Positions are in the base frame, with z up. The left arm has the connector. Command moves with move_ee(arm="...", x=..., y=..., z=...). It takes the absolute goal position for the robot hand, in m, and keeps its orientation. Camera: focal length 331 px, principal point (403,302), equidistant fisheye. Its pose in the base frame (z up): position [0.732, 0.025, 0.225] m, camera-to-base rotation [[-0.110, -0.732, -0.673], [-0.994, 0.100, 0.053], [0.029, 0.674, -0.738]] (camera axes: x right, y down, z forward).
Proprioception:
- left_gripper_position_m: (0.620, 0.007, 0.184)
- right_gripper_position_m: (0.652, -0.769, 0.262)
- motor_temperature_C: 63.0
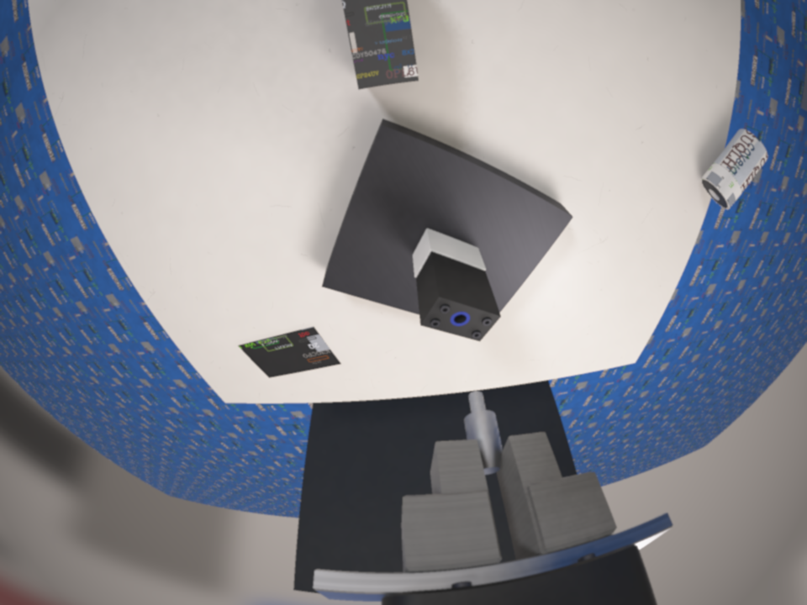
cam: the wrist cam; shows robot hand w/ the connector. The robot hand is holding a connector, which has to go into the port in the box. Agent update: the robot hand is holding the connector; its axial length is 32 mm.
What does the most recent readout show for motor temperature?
63.0 C
